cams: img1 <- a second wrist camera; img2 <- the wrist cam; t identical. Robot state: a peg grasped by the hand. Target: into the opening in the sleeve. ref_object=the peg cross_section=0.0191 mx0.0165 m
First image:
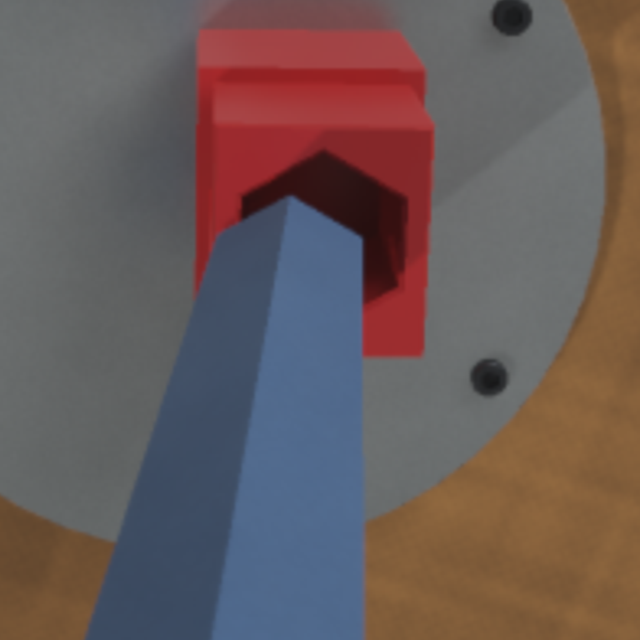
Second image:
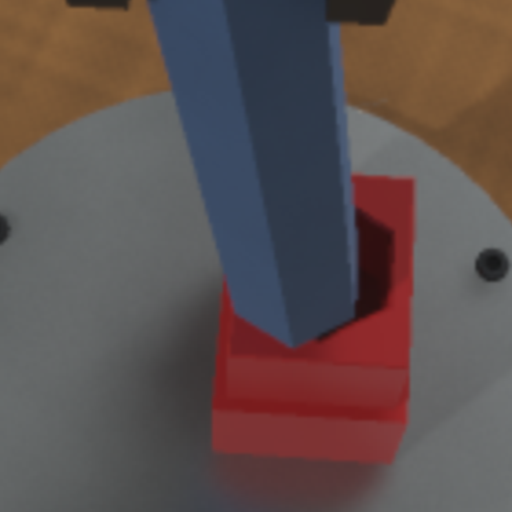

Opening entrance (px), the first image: (320, 243)
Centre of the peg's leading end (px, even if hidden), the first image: (289, 274)
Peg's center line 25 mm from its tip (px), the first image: (277, 350)
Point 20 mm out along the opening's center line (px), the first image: (334, 304)
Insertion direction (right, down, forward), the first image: [-0.01, -0.25, 0.97]
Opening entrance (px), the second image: (323, 264)
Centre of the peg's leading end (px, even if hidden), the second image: (297, 283)
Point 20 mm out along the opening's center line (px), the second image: (331, 215)
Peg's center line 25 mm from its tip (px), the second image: (285, 217)
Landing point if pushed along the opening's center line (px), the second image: (296, 285)
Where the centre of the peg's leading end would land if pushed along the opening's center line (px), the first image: (288, 271)
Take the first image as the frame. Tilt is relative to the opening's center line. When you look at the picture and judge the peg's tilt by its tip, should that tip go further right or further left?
The tip should go further left.
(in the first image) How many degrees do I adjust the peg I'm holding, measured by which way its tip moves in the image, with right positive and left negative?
-5°
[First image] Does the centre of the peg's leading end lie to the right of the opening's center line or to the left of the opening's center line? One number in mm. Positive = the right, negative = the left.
-4.2
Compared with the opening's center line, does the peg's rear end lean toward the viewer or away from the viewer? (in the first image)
Toward
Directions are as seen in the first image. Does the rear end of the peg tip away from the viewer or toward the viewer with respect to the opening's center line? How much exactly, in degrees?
3° toward
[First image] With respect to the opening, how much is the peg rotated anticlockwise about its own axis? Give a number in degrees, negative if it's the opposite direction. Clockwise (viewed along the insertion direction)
+1
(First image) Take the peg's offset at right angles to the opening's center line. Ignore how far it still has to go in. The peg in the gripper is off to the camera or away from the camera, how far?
Away from the camera, 2.6 mm.
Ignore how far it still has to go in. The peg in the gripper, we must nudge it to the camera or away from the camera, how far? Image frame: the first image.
To the camera, 2.6 mm.
